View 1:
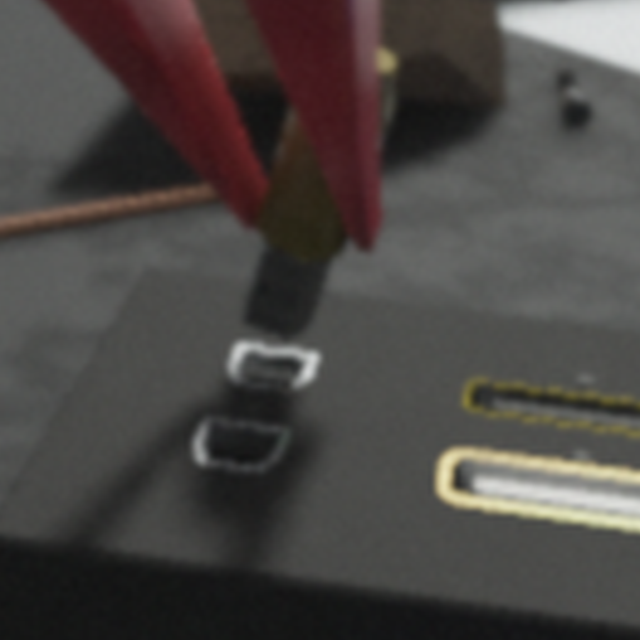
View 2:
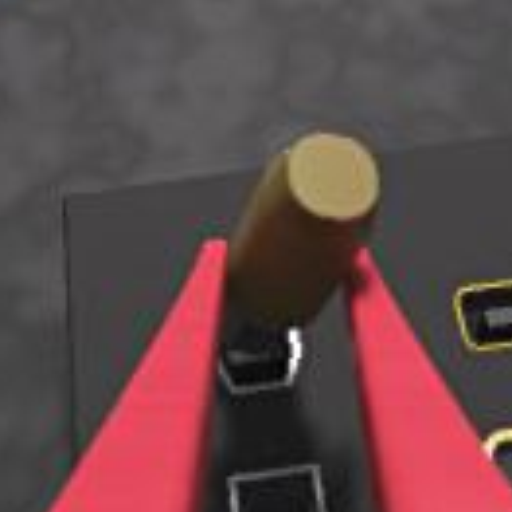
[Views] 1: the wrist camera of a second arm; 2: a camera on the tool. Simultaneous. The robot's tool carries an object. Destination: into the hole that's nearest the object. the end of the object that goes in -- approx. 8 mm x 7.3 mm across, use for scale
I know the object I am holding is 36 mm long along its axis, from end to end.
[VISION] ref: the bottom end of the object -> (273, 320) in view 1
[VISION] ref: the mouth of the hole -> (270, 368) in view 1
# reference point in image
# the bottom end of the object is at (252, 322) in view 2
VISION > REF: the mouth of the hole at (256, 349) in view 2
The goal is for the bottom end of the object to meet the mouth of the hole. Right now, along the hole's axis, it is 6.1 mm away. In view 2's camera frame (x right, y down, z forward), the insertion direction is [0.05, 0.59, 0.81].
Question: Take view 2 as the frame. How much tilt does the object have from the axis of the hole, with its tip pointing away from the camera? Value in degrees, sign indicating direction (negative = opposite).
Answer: -1
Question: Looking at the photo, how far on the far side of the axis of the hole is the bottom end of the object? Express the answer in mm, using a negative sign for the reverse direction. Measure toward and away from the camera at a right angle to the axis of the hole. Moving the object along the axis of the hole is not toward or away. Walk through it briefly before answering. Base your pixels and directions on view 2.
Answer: View 2: tip at (252, 322), hole at (256, 349)
View 1: tip at (273, 320), hole at (270, 368)
Let g be the gap along the axis, d the offset away from view 2's camera, and s the offset to the right in view 2
s ≈ -0.2 mm
In view 2 it looks 2.9 mm out along the axis: 0.3 g + 0.96 d = 2.9
In view 1 it looks 5.9 mm out along the axis: 0.86 g + 0.5 d - 0.12 s = 5.9
Solving: g = 6.2 mm, d = 1.1 mm
Answer: +1.1
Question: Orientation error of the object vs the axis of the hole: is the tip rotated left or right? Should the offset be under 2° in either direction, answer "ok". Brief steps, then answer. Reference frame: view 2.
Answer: Tip at (252, 322)
30 mm back along its center line: (316, 206)
If it were straight, that would be at (243, 213)
The difference has a component of 73.6 px right
At about 10.83 px/mm, that's 73.6 / 10.83 = 6.8 mm
Its top leans asin(6.8 / 30) = 13° that way, so its tip points left
Answer: left
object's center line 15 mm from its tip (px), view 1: (307, 216)
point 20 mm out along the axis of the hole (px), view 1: (277, 222)
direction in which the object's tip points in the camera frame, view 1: [-0.31, 0.82, 0.49]
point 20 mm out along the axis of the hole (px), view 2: (251, 288)
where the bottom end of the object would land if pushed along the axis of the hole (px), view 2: (253, 339)
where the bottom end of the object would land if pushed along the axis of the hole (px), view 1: (271, 363)
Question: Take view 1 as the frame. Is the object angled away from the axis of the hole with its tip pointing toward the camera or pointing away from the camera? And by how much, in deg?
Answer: away, 2°
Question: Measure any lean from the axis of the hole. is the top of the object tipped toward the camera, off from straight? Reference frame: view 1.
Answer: yes
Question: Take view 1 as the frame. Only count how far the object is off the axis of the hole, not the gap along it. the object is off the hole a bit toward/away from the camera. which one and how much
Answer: away, 1.1 mm
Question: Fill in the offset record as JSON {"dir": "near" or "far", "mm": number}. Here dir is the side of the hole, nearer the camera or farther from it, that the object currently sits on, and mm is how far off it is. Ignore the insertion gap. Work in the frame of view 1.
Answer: {"dir": "far", "mm": 1.1}
